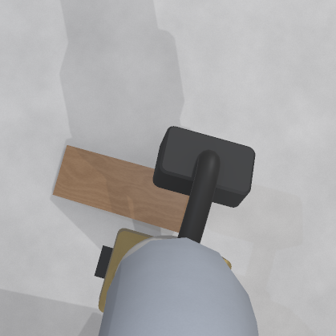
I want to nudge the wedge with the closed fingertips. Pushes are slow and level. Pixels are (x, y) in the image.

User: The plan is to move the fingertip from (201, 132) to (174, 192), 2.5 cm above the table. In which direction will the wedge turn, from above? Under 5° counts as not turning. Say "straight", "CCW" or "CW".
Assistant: CW

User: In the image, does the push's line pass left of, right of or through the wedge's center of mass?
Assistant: Right of it

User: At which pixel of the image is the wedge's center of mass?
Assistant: (138, 192)

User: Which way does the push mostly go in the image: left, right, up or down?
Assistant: down
